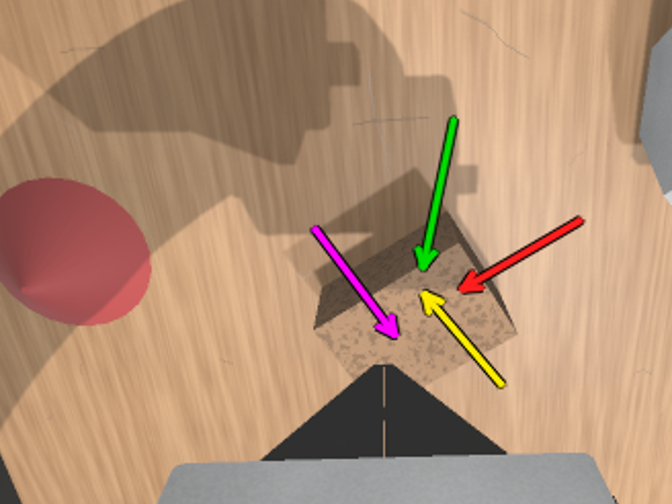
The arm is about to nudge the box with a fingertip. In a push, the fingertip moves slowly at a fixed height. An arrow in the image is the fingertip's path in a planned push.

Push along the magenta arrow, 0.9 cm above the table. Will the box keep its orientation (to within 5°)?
No
